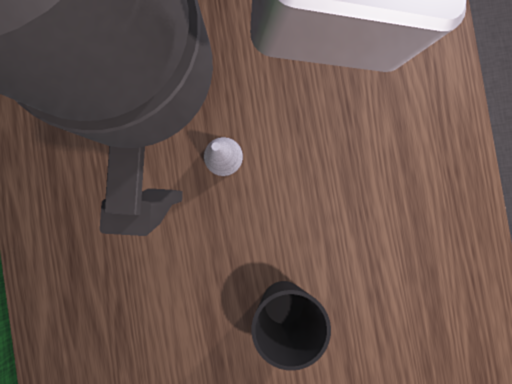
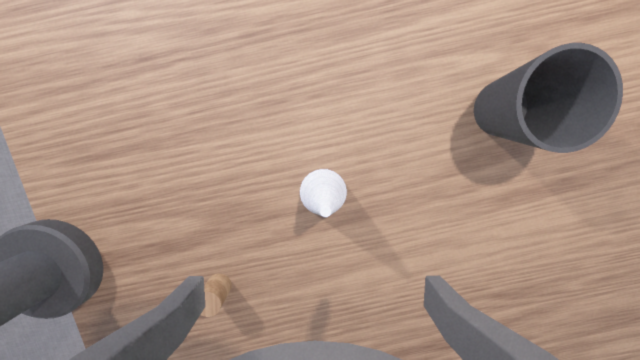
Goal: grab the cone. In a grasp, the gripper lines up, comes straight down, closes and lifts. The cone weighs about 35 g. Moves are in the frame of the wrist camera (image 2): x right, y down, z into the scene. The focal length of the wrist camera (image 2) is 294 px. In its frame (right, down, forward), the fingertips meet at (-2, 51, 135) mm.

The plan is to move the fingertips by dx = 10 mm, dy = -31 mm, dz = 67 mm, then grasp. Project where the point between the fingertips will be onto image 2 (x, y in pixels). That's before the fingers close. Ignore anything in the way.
(331, 209)

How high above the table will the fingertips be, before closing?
71 mm

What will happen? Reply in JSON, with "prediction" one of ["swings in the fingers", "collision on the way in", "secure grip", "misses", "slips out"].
{"prediction": "misses"}

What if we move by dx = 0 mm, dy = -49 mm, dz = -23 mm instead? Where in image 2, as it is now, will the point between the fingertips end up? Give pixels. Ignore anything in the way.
(314, 186)

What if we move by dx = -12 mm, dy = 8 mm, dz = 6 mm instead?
(290, 303)
